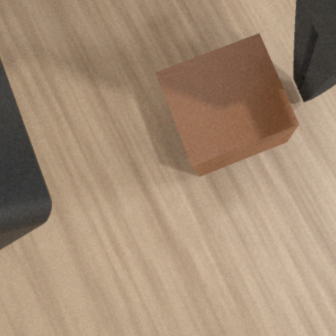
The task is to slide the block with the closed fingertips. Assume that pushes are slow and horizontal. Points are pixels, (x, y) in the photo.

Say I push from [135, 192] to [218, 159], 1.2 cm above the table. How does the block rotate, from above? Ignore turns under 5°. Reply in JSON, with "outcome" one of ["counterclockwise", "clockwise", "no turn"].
{"outcome": "counterclockwise"}
